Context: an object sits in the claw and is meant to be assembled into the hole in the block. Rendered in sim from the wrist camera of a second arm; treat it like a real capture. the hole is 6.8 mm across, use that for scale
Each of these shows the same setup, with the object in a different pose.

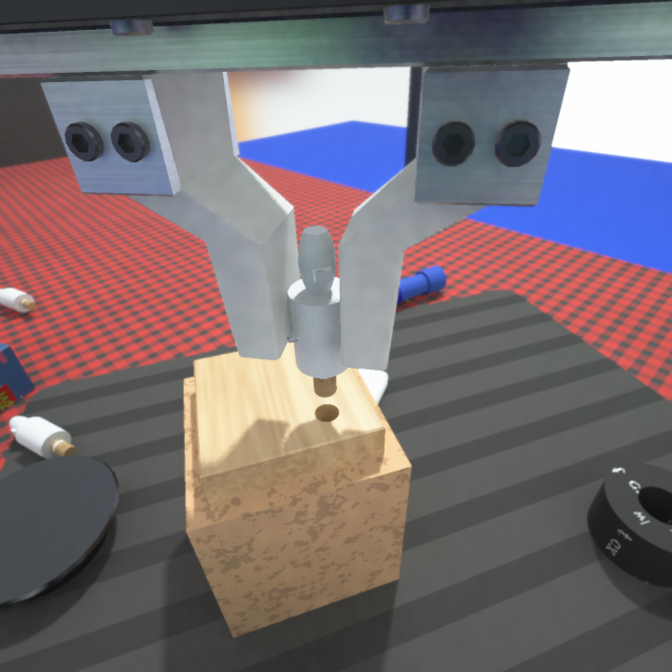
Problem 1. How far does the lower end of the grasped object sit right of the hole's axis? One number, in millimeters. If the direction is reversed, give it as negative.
0.0
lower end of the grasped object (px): (325, 389)
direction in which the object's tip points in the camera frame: [0.03, 0.81, 0.58]

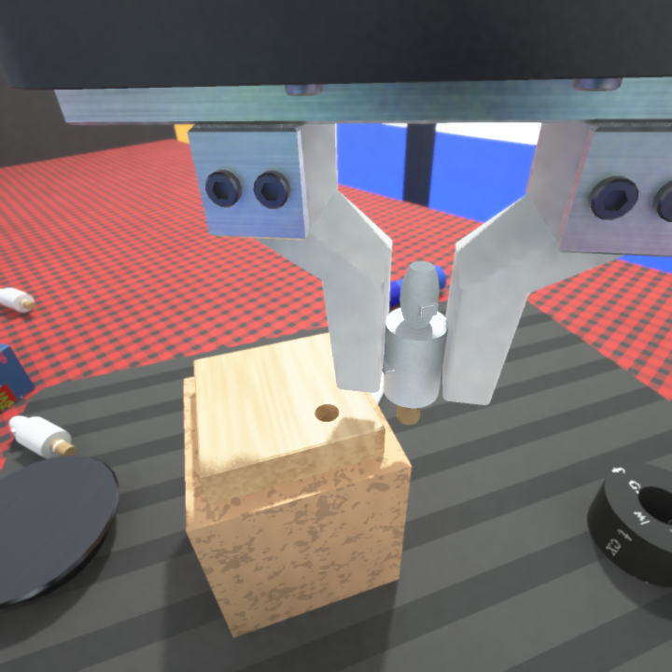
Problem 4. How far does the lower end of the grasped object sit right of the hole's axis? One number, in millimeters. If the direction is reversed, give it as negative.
+21.5
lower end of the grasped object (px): (407, 416)
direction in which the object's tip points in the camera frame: [0.03, 0.81, 0.58]

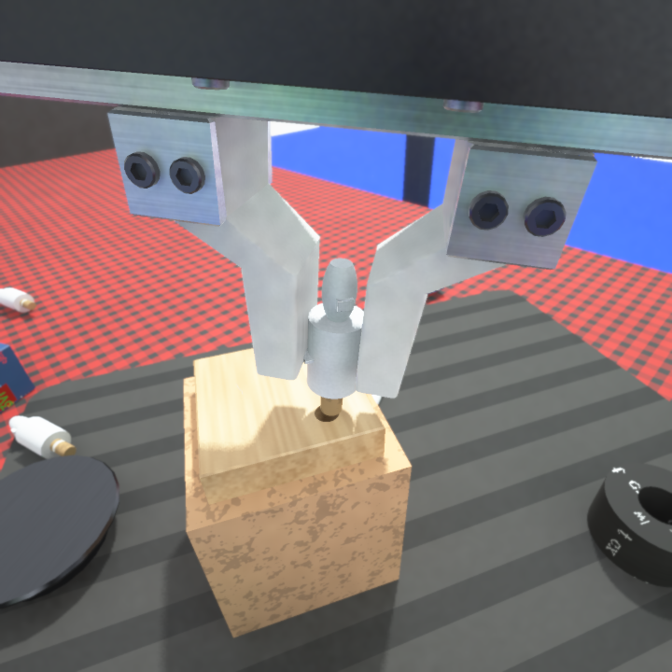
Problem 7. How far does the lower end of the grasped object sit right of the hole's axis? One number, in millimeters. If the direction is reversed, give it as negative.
+1.2
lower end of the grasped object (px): (331, 408)
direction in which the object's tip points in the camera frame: [-0.06, 0.82, 0.57]

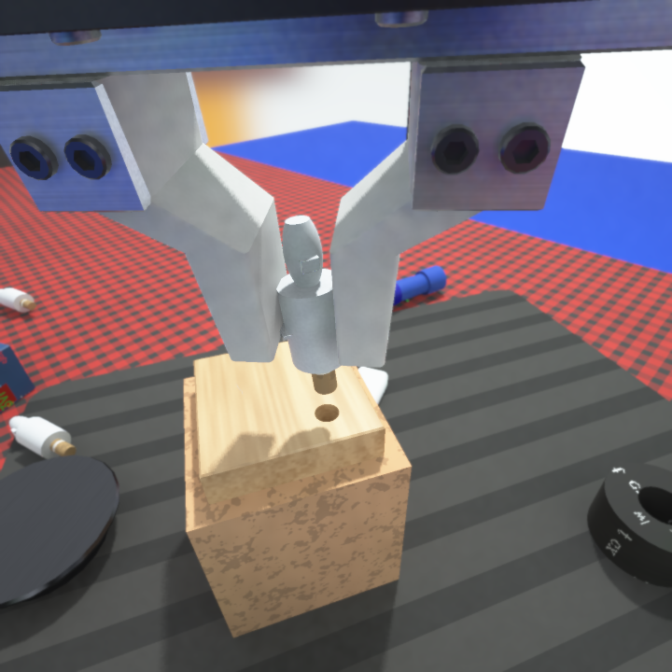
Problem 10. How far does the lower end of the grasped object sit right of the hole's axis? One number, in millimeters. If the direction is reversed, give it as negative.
+0.1
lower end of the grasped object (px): (325, 387)
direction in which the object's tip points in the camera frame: [0.11, 0.82, 0.56]

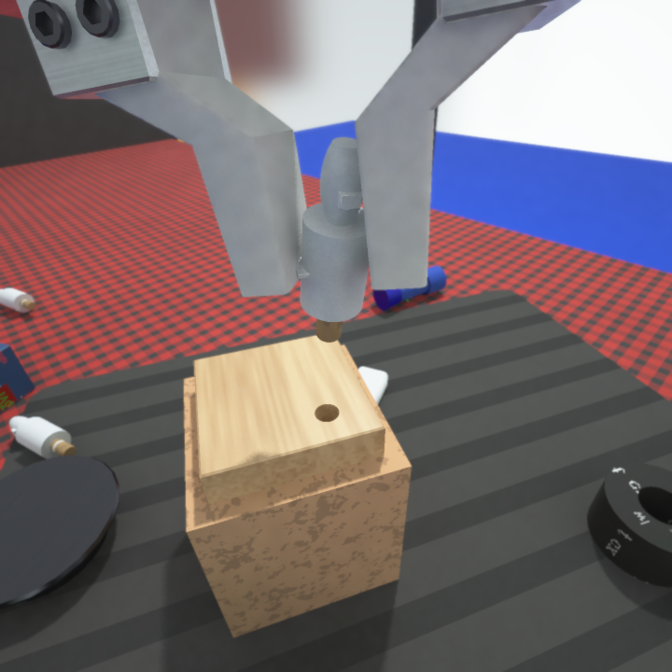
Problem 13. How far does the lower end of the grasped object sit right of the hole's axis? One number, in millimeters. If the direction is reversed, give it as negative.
+1.5
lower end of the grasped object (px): (328, 333)
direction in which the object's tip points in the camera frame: [-0.08, 0.71, 0.70]

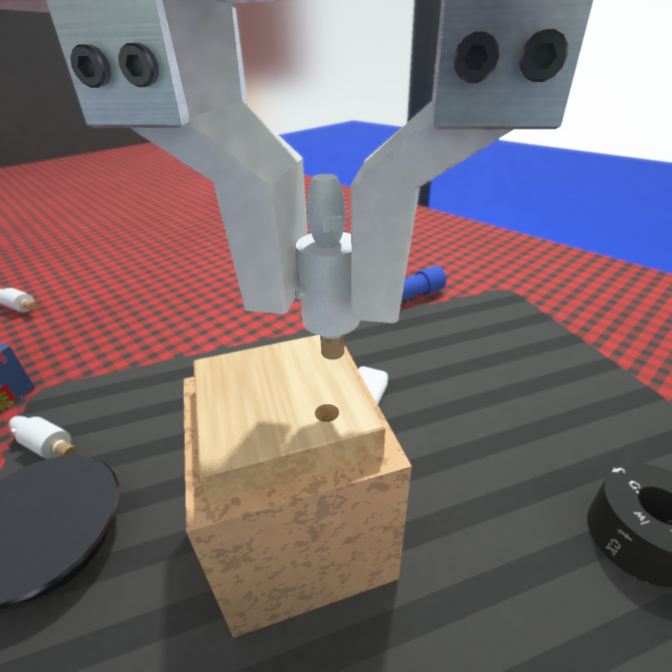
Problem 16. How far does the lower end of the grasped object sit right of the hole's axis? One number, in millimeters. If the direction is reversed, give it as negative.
+2.4
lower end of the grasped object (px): (332, 352)
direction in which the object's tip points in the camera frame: [0.03, 0.81, 0.58]

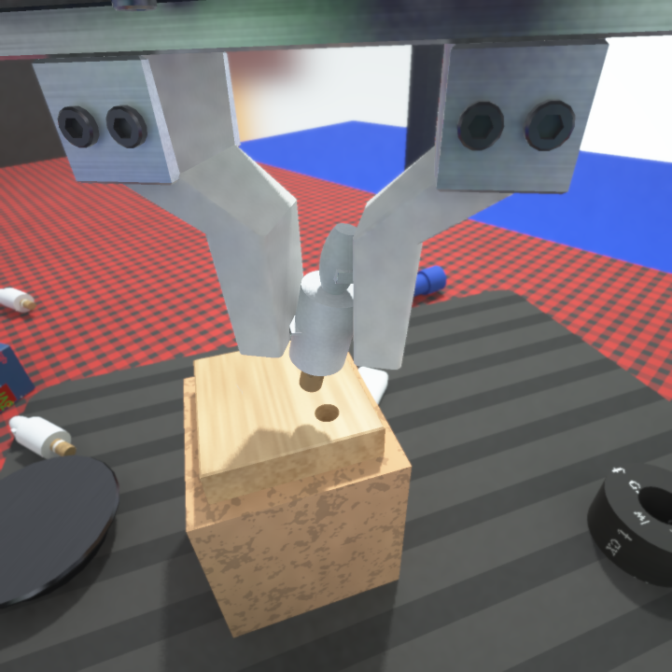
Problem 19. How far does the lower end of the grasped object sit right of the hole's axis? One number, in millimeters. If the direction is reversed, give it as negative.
-3.8
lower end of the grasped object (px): (310, 384)
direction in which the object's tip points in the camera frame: [-0.20, 0.75, 0.63]
